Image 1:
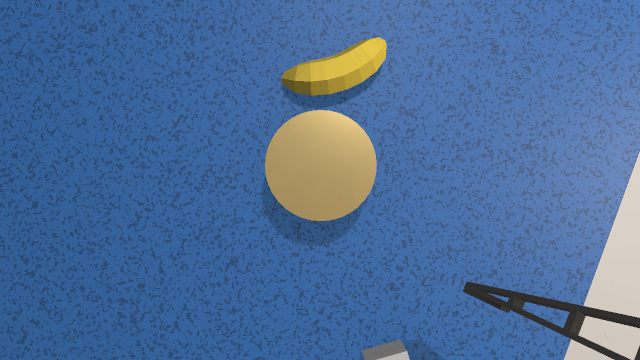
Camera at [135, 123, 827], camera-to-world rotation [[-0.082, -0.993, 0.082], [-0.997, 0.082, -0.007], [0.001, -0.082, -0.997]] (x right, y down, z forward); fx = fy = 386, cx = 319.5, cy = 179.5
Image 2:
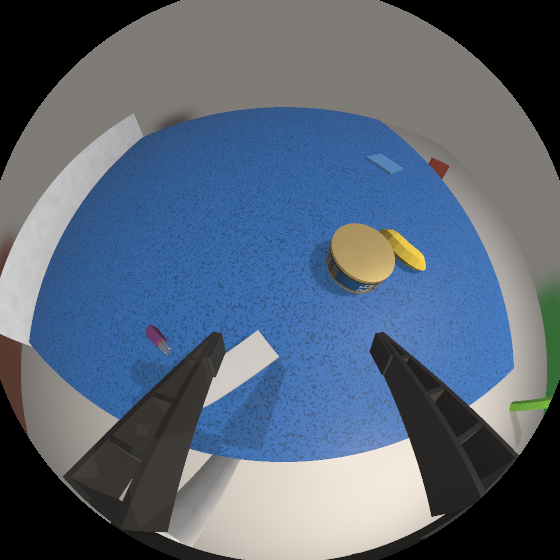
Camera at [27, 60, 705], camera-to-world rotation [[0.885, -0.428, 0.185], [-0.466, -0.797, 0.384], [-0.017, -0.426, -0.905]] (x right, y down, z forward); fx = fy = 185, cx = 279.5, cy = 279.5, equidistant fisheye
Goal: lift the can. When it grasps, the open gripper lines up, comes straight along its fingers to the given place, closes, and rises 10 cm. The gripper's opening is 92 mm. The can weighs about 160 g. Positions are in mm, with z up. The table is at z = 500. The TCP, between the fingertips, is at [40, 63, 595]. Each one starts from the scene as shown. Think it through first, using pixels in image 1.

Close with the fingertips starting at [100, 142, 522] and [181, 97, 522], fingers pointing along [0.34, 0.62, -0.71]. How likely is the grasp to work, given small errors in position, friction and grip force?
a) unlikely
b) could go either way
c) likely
Open fingertips: [299, 258] and [347, 151]
Their height above the table: 22 mm
Way in: a finger hits the can at [375, 158].
Answer: a

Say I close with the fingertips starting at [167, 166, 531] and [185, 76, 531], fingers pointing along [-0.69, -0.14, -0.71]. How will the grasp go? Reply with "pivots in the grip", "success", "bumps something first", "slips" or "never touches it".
Open fingertips: [260, 174] and [375, 142]
Their height above the table: 31 mm
Way in: clear.
The fingers overlap it by 14 mm from their tips.
Width at the pads: 84 mm
Once gripped, the pads press on it head-on.
Weight: about 160 g
Center of mass: [320, 167]
The pads can hold that.
Answer: success
